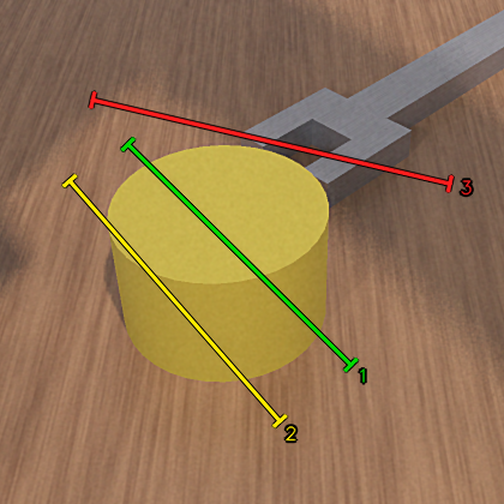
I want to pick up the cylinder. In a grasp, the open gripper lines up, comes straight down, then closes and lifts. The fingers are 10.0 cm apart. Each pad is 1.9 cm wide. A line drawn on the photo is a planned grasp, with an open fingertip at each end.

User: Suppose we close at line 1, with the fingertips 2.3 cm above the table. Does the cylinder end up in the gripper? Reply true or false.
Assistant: true
